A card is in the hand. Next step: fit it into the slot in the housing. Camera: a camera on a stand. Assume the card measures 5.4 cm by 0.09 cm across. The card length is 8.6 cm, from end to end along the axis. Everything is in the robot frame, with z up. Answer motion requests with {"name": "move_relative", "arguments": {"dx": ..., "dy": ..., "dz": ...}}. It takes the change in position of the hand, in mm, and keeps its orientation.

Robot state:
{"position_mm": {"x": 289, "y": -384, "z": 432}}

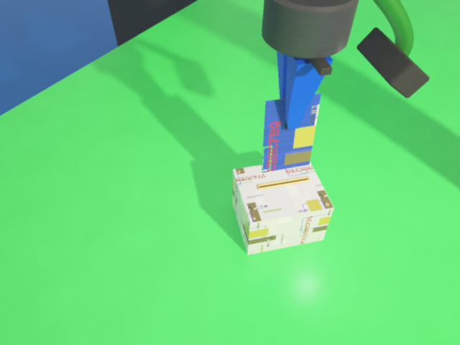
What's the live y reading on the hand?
-384
